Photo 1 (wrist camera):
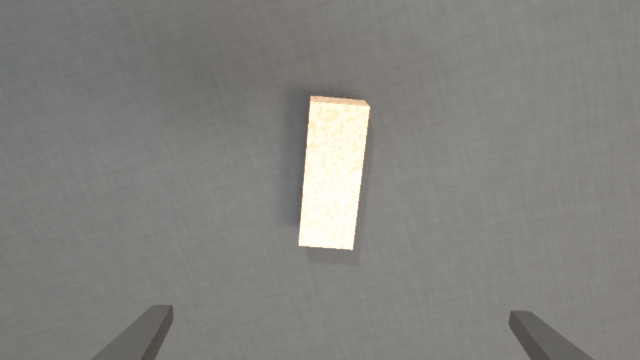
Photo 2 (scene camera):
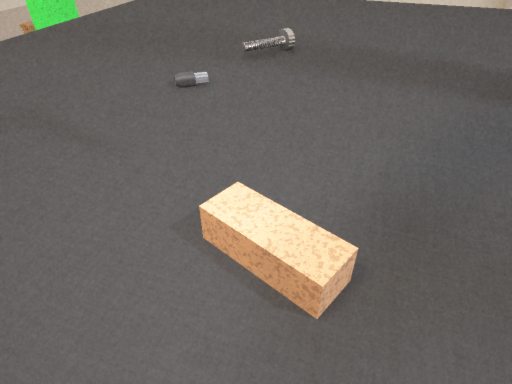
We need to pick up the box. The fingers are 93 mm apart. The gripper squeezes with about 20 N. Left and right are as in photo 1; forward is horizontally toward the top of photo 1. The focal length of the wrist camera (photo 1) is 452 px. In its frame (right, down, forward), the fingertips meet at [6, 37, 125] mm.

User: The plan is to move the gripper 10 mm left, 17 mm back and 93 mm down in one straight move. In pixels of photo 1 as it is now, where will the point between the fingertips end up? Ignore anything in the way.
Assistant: [309, 232]

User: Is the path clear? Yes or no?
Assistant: Yes
